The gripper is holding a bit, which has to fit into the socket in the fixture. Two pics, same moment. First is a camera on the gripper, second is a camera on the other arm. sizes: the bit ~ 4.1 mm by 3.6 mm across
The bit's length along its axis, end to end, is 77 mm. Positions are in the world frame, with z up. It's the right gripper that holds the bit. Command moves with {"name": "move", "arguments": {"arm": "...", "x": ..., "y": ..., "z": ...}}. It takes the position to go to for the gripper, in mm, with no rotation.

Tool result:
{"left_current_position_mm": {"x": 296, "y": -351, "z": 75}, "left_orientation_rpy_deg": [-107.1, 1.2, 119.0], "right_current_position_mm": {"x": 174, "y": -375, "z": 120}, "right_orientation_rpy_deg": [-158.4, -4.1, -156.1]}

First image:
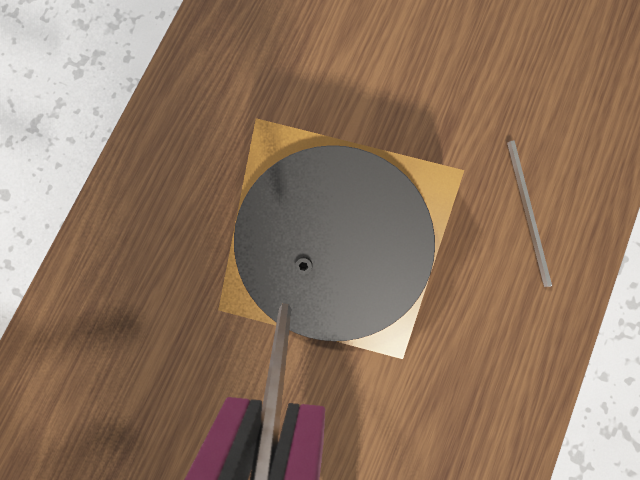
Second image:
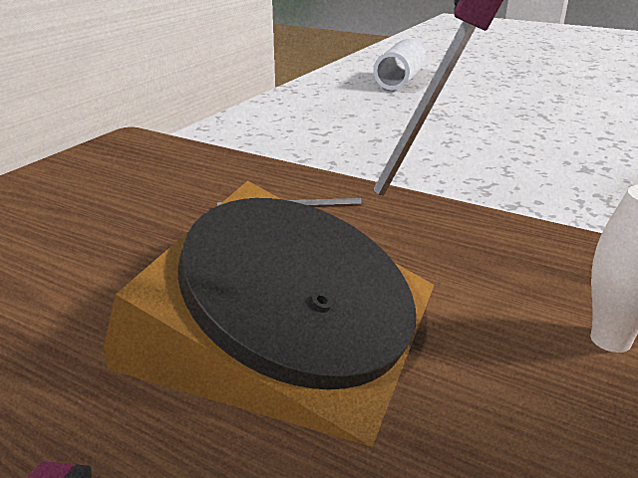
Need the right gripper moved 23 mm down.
{"name": "move", "arguments": {"arm": "right", "x": 174, "y": -375, "z": 97}}
